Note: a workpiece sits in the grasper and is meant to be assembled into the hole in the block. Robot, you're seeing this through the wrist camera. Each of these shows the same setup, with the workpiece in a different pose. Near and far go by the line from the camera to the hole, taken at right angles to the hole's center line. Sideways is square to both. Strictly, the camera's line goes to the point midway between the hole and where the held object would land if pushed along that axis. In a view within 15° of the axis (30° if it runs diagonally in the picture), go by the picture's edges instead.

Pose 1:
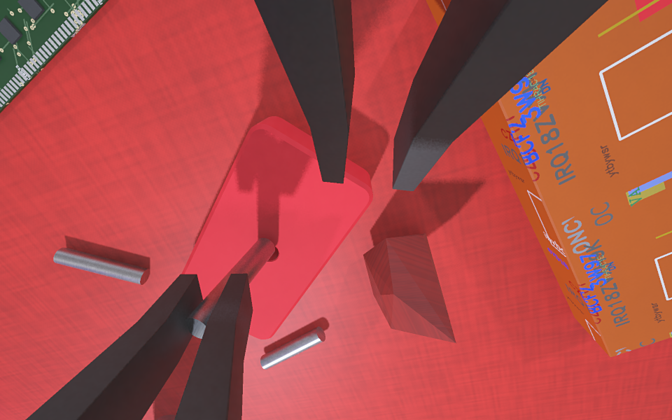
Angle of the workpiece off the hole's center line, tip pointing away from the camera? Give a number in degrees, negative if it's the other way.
-8
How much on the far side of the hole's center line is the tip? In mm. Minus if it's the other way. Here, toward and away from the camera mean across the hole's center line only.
-4
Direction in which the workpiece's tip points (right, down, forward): [0.27, -0.45, 0.85]

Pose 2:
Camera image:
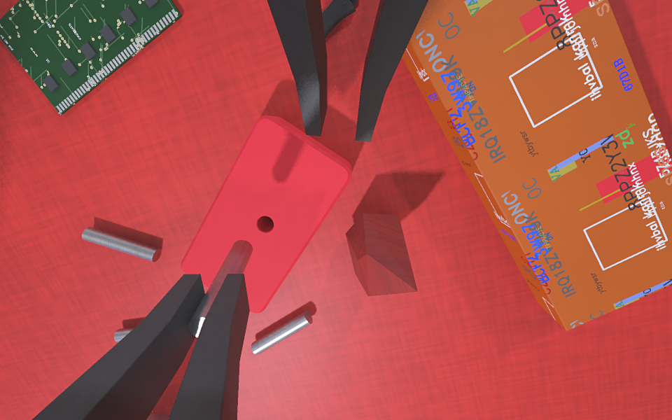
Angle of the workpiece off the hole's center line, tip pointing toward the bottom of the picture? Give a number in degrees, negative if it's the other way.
-9
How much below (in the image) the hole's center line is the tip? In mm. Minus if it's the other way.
1
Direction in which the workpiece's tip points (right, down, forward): [-0.02, -0.42, 0.91]

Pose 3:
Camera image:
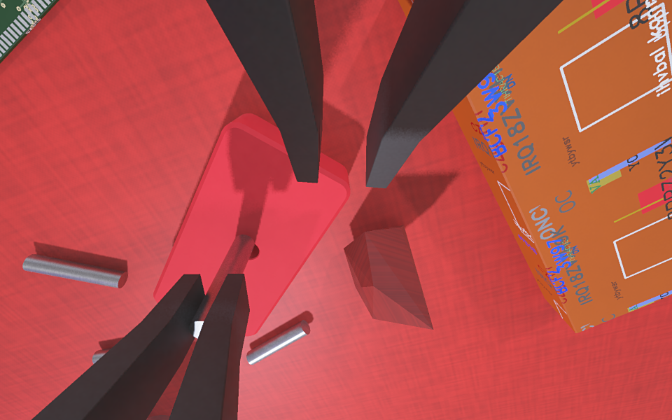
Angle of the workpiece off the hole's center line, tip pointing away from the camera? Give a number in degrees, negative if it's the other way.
-3
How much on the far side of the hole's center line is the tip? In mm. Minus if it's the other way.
-4
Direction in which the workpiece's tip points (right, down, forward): [0.01, -0.50, 0.86]

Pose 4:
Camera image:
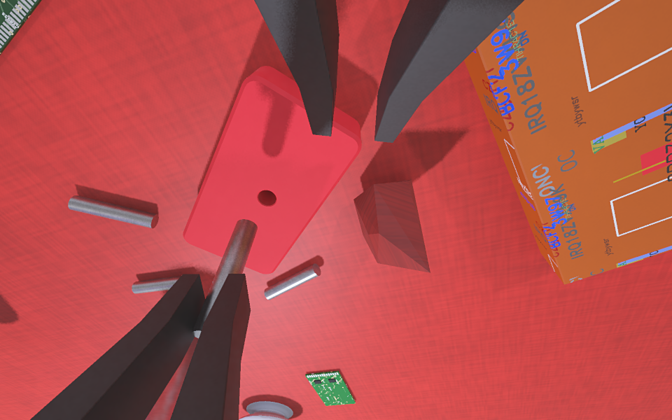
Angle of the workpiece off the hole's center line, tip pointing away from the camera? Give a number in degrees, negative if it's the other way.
-12
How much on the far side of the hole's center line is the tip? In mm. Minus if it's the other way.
-1
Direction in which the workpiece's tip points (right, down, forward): [0.09, -0.74, 0.67]

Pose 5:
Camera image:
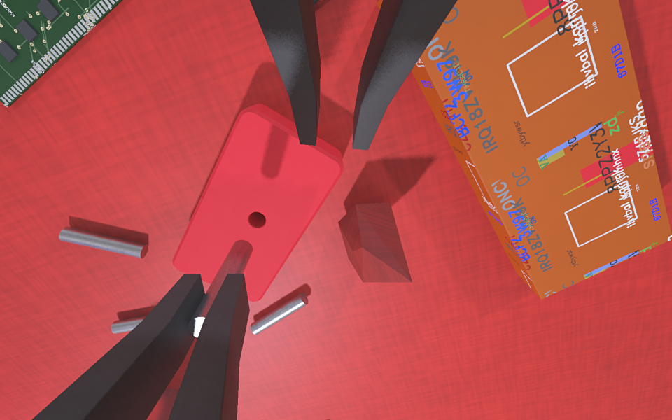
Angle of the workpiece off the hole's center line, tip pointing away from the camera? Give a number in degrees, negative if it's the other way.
0
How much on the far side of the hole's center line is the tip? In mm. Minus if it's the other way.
0
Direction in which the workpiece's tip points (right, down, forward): [-0.02, -0.42, 0.91]

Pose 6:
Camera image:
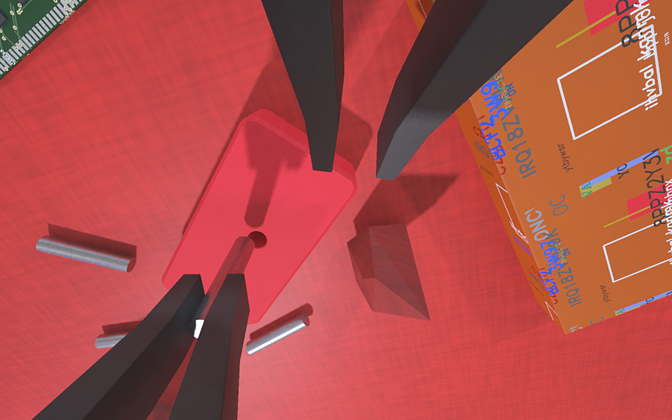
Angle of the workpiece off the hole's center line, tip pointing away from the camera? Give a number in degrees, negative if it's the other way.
-2
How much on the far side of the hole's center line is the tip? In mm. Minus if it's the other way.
-1
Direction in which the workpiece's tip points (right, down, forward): [0.01, -0.48, 0.88]

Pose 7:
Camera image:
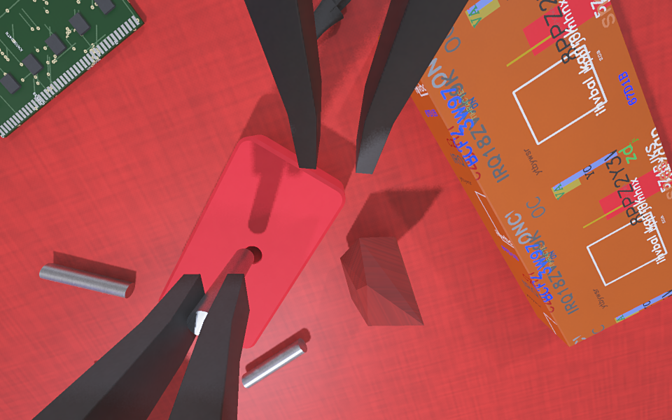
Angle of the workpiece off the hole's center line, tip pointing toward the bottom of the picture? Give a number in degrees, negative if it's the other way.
0
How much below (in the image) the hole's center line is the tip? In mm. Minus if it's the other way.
-4
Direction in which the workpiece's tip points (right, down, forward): [-0.01, -0.29, 0.96]

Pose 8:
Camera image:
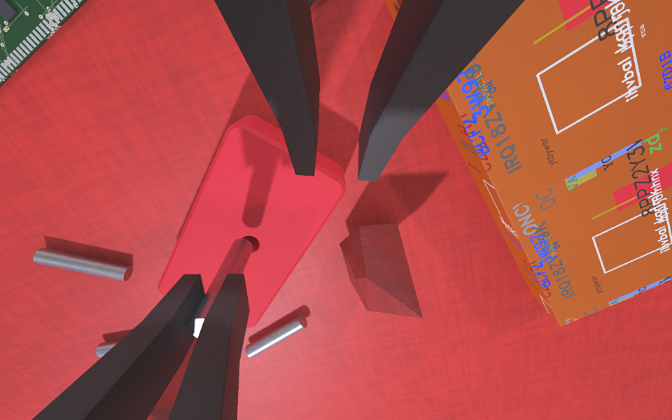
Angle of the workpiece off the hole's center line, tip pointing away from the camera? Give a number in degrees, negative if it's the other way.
0
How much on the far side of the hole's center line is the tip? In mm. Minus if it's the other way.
-4
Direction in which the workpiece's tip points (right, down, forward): [-0.02, -0.44, 0.90]
